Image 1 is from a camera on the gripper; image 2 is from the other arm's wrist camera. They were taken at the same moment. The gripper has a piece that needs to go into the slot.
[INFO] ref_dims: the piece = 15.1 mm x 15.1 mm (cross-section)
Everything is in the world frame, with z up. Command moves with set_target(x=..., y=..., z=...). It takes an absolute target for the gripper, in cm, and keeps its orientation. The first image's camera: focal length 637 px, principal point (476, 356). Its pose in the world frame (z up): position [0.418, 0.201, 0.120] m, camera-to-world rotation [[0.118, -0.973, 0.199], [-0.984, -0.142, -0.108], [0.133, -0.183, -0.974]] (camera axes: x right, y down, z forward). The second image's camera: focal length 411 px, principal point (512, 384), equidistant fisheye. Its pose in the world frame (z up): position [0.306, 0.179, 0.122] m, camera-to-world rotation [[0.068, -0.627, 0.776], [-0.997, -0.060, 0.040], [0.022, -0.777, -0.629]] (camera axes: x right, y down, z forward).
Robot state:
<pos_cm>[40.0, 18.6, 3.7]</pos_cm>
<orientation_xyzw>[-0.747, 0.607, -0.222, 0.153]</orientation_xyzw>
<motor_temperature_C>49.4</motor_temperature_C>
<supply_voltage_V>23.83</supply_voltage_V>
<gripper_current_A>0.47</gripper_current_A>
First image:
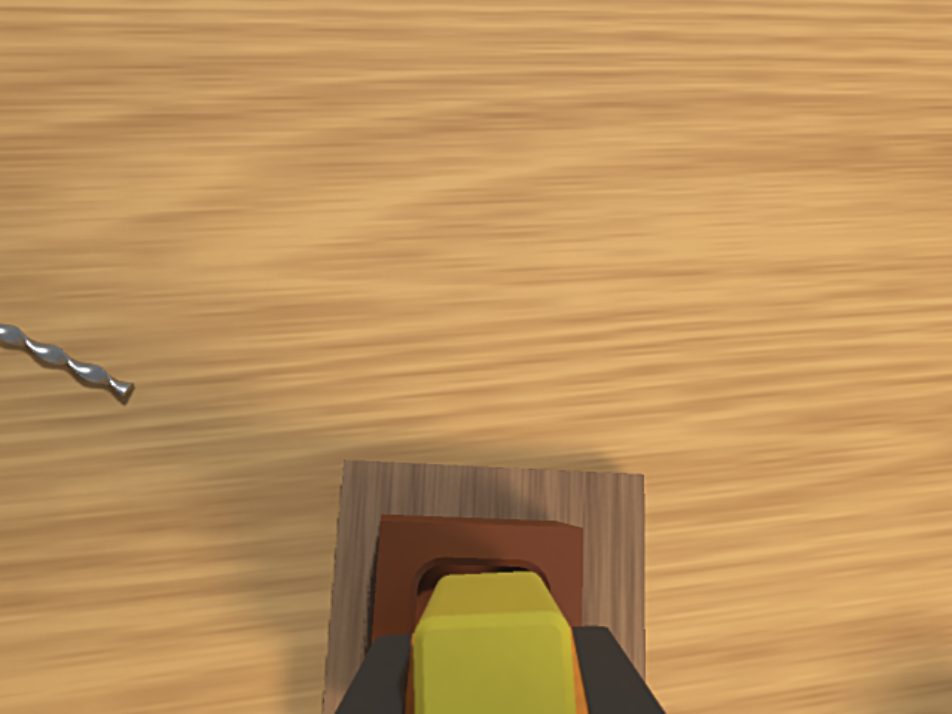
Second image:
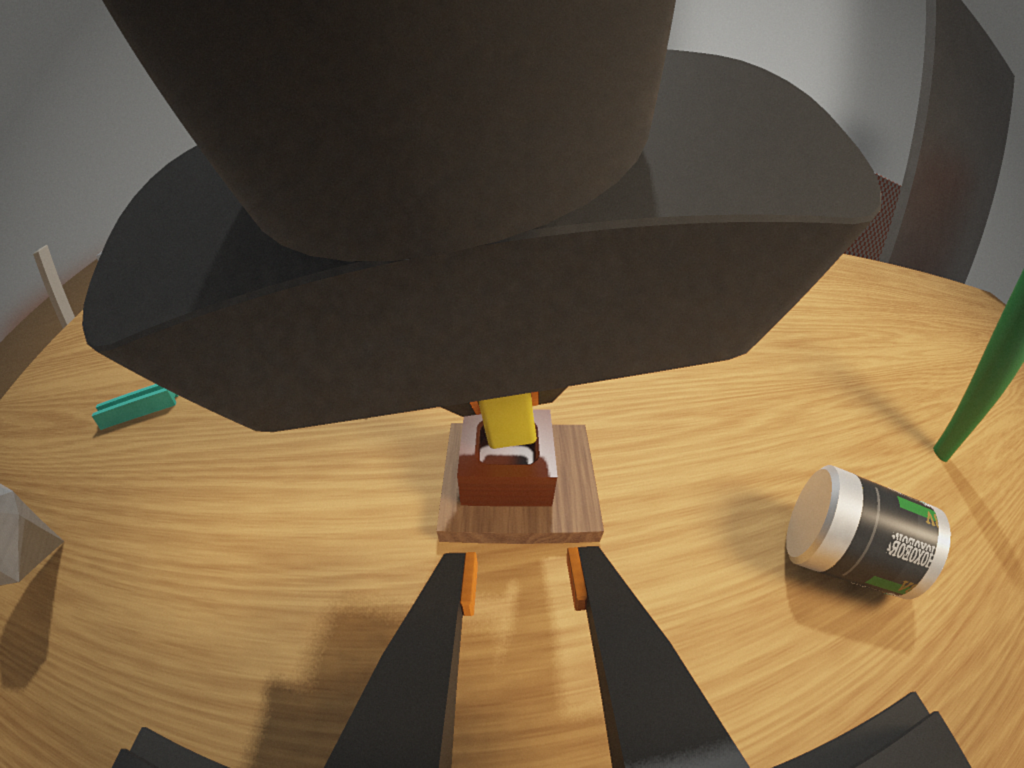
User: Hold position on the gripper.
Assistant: set_target(x=40.0, y=18.6, z=3.7)

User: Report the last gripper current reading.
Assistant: 0.47 A
